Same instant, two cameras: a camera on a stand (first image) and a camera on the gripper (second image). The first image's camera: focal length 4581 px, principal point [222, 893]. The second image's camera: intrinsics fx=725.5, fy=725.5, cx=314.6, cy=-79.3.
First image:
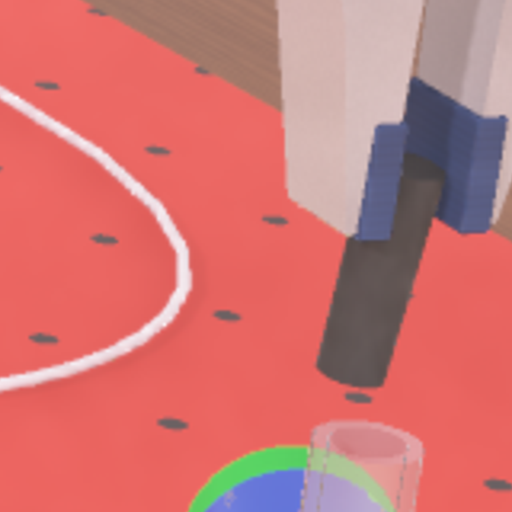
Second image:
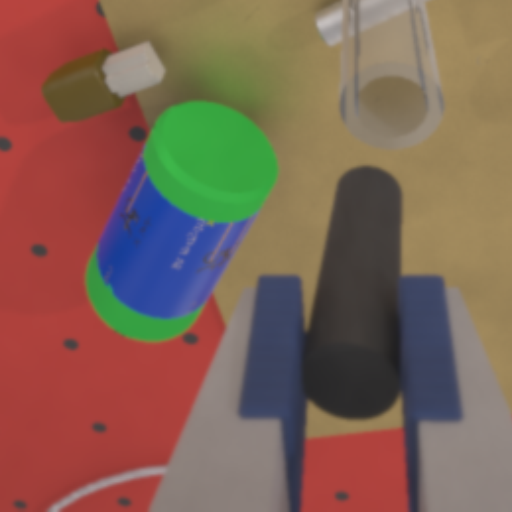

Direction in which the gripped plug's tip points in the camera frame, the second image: [0.14, -0.31, 0.94]
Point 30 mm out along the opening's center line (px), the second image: [403, 255]
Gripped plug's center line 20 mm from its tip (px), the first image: [384, 248]
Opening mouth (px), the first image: [367, 442]
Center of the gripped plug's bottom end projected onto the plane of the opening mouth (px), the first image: [345, 407]
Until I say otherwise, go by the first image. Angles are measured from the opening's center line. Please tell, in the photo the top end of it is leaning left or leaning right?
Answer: right
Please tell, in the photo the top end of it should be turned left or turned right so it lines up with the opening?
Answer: left
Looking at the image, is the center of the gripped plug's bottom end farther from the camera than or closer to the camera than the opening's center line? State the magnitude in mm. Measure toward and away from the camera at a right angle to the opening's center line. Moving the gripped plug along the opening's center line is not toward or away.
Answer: 12.5 mm farther
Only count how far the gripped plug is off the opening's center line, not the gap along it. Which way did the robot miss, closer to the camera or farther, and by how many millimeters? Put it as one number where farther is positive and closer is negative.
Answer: +12.5 mm
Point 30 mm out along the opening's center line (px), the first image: [398, 248]
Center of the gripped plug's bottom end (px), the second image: [368, 193]
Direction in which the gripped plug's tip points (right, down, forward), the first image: [-0.23, 0.86, 0.45]
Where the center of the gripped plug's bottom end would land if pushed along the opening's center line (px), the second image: [368, 170]
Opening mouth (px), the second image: [391, 106]
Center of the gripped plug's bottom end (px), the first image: [350, 373]
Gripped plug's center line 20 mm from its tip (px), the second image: [358, 293]
